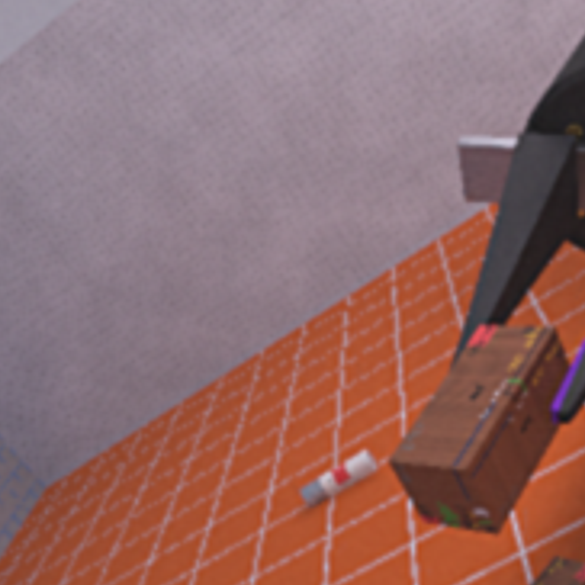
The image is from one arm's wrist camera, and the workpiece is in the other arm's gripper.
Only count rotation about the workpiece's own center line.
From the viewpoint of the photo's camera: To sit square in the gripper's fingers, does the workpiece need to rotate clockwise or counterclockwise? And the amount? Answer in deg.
15° clockwise
